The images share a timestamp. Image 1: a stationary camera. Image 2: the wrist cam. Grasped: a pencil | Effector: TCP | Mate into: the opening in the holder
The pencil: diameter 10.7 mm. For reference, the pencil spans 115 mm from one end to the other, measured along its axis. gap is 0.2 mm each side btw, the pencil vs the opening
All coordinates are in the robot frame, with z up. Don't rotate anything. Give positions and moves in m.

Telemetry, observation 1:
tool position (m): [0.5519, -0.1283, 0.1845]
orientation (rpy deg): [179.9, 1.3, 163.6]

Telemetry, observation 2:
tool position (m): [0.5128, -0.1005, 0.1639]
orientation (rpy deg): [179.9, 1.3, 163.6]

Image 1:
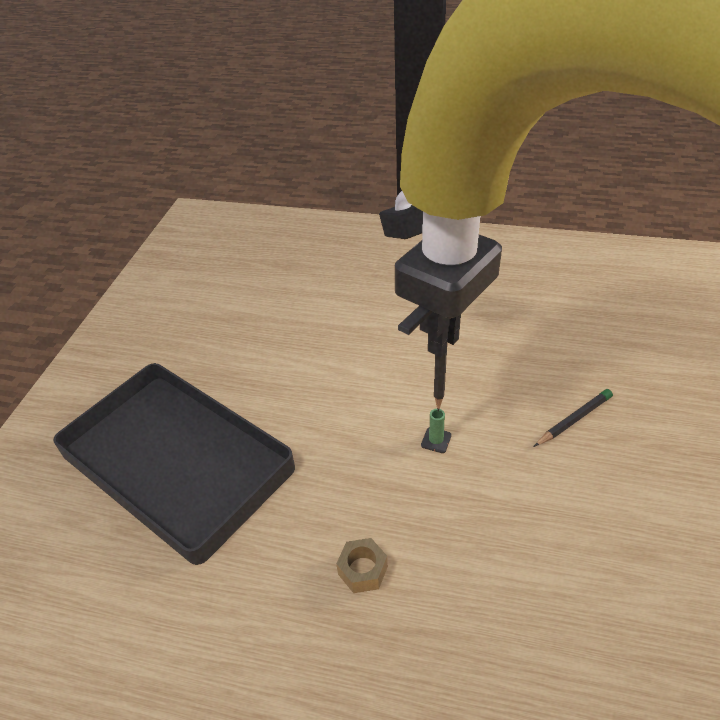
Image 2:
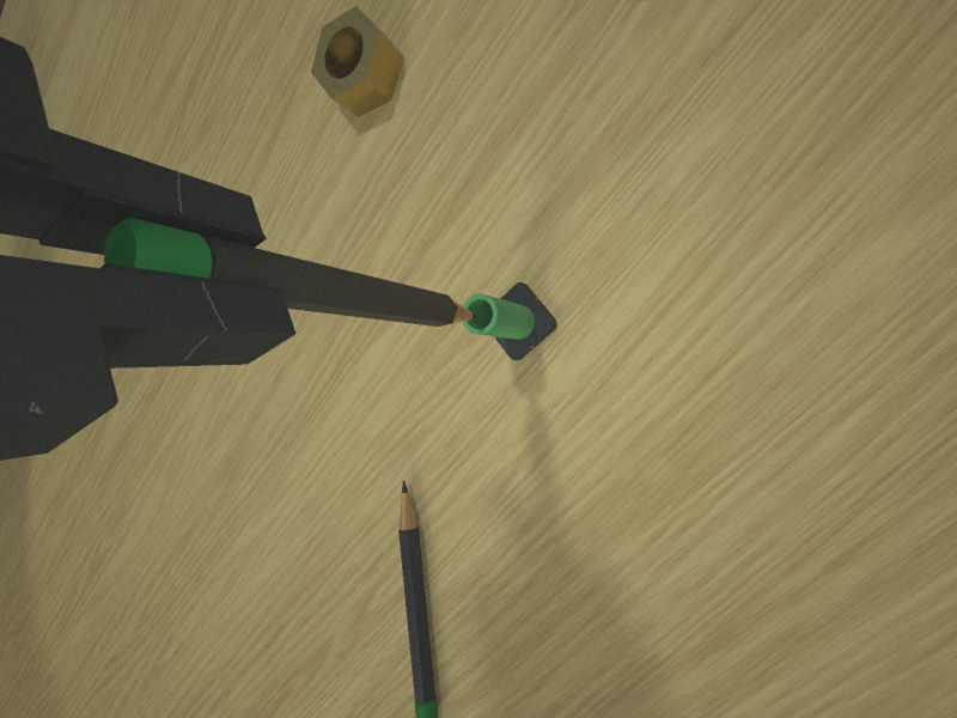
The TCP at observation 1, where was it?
[0.5519, -0.1283, 0.1845]
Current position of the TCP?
[0.5128, -0.1005, 0.1639]
